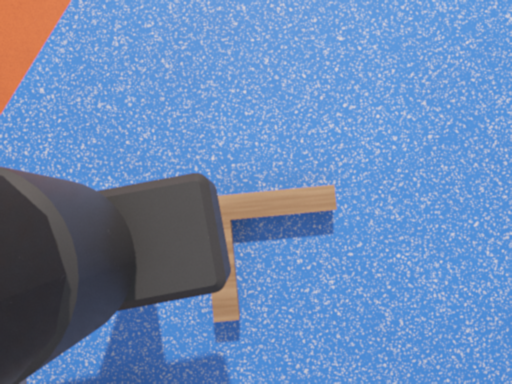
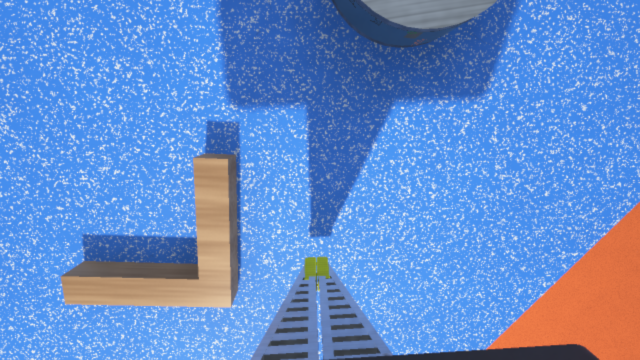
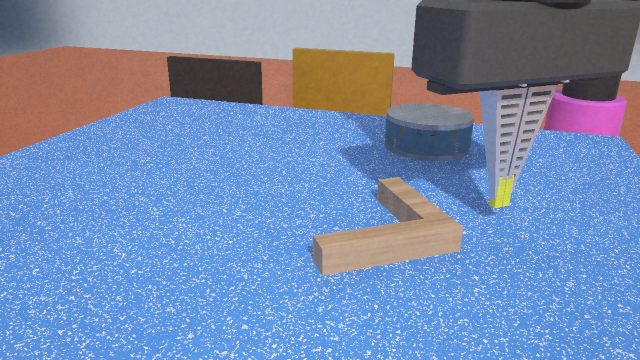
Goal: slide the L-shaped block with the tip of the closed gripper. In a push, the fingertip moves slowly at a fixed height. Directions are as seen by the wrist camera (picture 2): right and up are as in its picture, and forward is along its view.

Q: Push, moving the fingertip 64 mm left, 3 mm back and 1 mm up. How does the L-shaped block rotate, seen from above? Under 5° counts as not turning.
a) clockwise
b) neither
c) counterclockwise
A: b

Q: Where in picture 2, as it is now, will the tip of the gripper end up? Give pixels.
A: (203, 260)

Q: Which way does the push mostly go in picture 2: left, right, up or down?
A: left

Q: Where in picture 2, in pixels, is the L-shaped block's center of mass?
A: (181, 255)

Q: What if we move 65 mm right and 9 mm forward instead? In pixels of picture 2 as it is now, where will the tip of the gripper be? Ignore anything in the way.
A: (424, 257)

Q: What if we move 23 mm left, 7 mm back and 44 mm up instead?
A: (275, 186)

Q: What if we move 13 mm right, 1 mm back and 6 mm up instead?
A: (339, 252)

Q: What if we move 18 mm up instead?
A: (316, 231)
